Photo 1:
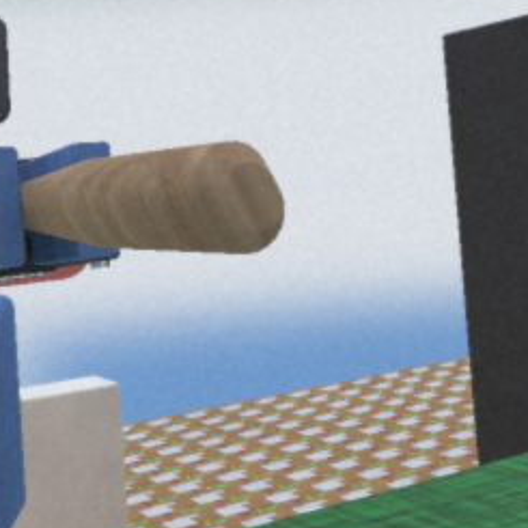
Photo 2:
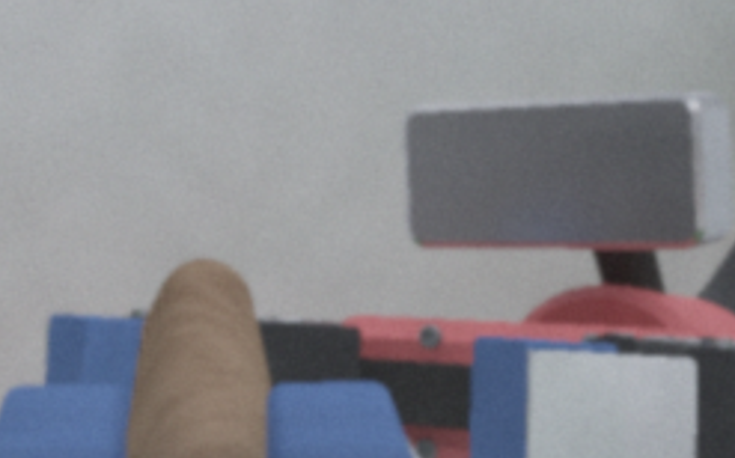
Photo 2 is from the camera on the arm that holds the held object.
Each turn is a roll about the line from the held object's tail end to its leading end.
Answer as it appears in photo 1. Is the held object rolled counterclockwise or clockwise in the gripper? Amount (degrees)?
27° counterclockwise

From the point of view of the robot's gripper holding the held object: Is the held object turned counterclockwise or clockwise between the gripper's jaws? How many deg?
27° clockwise

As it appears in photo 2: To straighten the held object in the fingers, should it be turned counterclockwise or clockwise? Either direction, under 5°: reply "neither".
Counterclockwise

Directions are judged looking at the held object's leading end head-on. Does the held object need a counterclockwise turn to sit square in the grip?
No
